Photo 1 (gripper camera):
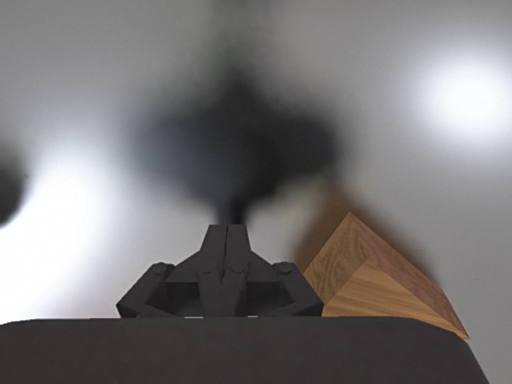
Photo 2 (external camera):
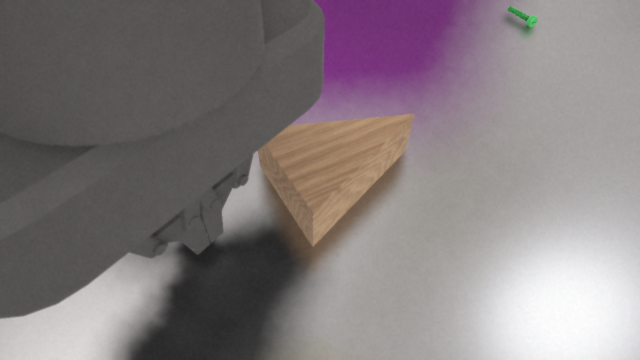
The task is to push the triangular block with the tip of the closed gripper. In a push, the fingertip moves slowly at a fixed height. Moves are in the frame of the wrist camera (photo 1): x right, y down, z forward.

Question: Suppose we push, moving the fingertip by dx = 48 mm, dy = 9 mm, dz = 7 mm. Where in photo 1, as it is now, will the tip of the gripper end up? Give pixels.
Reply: (342, 260)

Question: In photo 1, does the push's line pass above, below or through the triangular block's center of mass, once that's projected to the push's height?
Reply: Above it

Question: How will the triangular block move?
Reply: It slides, and turns clockwise by about 15° (seen from above).
